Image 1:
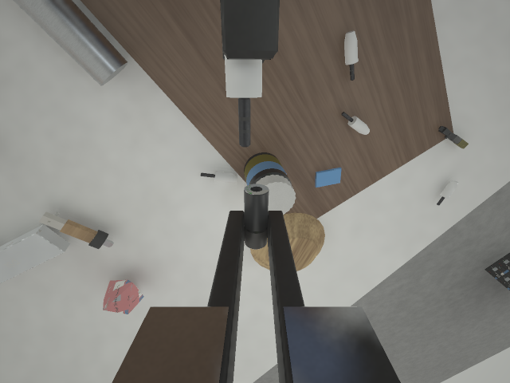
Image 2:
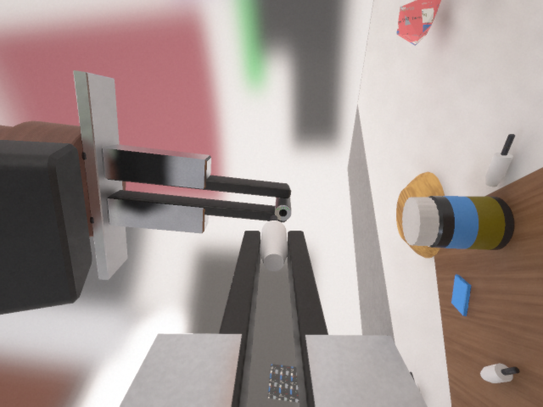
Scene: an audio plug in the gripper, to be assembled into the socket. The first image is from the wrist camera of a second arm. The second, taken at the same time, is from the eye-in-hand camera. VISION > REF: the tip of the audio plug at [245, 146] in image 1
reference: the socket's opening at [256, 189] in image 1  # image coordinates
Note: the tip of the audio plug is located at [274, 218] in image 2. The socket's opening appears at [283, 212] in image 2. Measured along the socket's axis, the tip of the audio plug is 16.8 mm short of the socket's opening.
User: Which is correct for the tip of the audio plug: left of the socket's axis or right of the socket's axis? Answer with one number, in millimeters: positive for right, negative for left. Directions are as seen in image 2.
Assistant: -4.3

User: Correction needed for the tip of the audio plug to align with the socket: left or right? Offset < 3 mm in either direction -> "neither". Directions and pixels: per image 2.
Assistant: Right

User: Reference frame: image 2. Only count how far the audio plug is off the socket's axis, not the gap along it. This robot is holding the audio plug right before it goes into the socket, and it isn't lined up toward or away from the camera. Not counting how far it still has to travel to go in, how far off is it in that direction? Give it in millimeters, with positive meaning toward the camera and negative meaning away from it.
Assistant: +4.1 mm
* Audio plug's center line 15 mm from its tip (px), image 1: [244, 93]
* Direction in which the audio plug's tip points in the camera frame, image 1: [0.00, 0.91, 0.41]
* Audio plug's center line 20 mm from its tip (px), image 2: [273, 238]
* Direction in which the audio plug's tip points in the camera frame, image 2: [0.01, -0.34, 0.94]
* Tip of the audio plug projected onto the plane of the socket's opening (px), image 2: [275, 205]
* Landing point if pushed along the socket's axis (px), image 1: [245, 195]

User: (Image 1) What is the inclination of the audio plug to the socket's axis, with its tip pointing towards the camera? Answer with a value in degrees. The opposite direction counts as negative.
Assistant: 2
